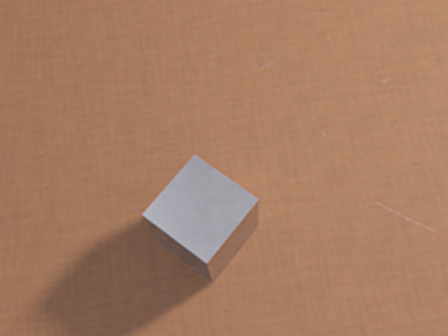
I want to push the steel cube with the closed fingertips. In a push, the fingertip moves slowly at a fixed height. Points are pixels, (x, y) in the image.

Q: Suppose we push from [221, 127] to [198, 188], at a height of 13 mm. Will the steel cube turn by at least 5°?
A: Yes.
